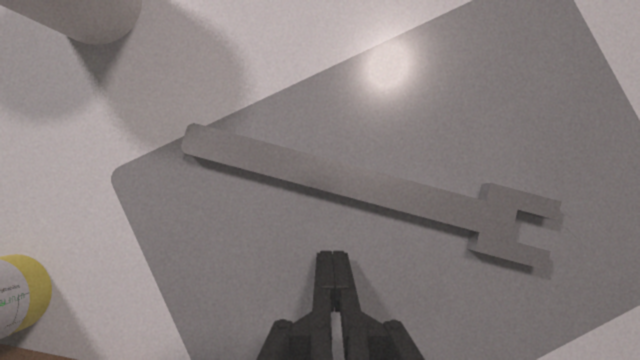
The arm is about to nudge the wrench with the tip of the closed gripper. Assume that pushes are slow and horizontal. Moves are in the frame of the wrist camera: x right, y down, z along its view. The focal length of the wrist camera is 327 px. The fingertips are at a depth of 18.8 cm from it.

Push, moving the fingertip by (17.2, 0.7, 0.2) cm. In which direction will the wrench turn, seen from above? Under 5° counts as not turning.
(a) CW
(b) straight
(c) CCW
b

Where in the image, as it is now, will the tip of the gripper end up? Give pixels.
(627, 273)
